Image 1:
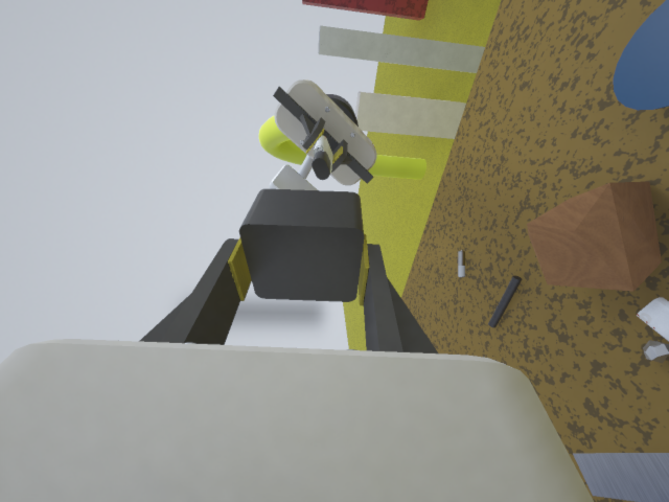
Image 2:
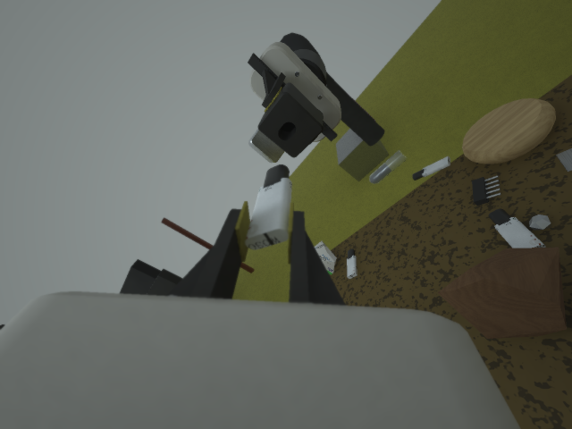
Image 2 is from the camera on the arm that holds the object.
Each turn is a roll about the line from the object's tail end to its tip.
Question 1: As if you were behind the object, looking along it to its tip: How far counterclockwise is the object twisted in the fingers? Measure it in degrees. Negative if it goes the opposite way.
26
